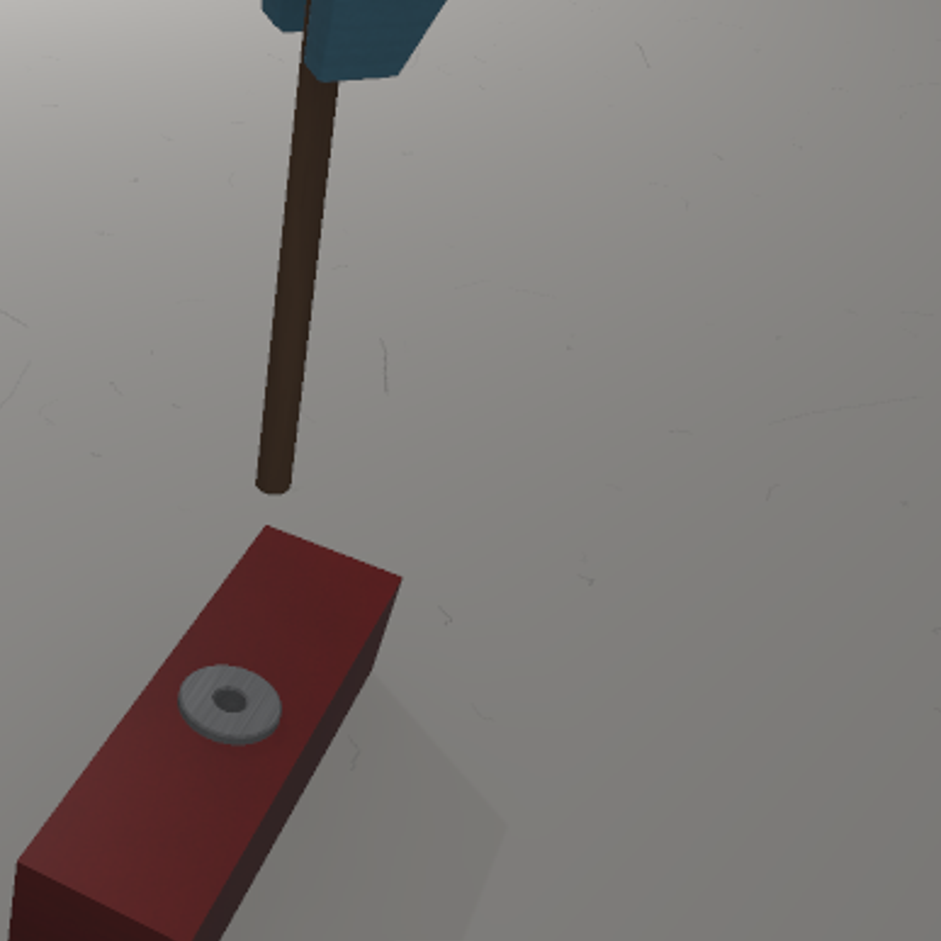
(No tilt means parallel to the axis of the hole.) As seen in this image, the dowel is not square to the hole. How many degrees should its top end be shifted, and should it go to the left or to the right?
6 degrees, to the right
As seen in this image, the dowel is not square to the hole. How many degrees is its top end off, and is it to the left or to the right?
6 degrees, to the left
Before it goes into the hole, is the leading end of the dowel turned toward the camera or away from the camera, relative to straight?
toward
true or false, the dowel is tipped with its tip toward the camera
true
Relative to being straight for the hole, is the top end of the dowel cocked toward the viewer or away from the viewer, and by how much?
Away from the viewer, 10°
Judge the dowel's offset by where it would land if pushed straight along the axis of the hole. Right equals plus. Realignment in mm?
1.3 mm
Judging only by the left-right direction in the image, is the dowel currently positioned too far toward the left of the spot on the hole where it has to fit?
Yes
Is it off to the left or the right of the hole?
left
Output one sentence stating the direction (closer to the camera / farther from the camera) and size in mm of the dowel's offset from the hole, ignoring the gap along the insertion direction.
The dowel is 2.6 mm closer to the camera.
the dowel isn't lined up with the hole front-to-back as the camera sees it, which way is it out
forward, toward the camera
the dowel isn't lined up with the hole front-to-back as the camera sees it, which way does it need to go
back, away from the camera
